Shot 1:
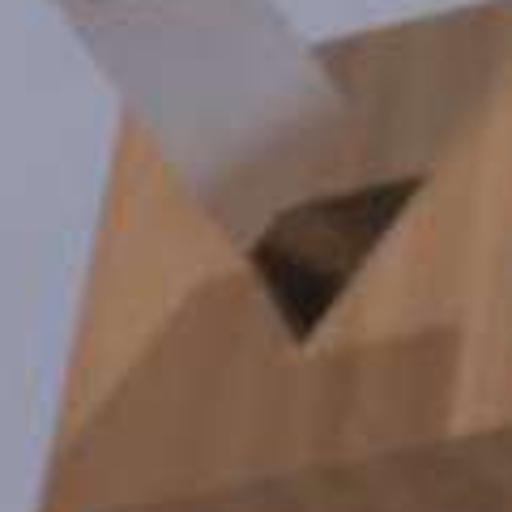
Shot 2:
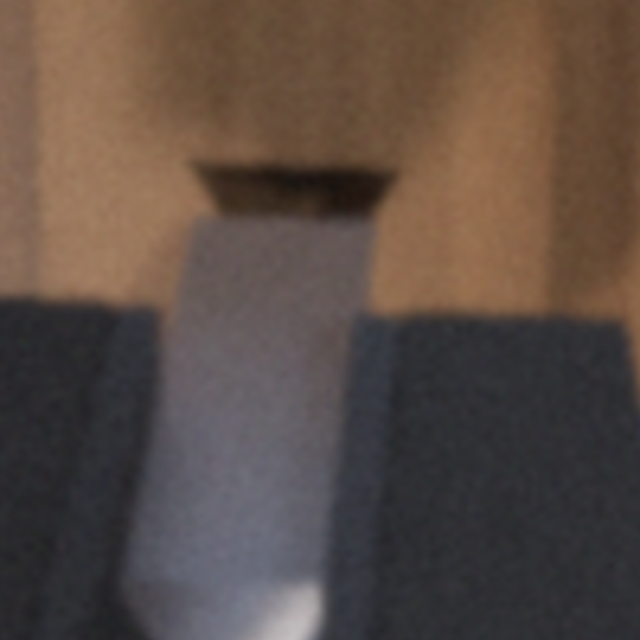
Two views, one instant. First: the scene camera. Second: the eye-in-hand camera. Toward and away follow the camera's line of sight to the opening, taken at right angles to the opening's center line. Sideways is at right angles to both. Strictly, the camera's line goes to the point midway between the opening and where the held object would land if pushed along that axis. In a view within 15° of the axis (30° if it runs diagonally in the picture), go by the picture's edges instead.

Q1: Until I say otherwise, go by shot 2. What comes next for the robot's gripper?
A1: It's lined up and straight, so slide it straight in.
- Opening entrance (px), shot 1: x=318, y=247
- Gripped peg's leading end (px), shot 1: x=259, y=176
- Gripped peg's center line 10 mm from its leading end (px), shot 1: x=137, y=9
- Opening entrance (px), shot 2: x=295, y=224
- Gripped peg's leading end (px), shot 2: x=285, y=268
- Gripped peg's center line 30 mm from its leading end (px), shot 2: x=235, y=580
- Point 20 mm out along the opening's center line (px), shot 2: x=265, y=409
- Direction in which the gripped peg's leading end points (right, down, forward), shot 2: [-0.04, -0.45, 0.89]
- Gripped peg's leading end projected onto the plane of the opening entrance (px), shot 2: x=292, y=228
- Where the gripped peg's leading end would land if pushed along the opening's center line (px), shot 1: x=315, y=252
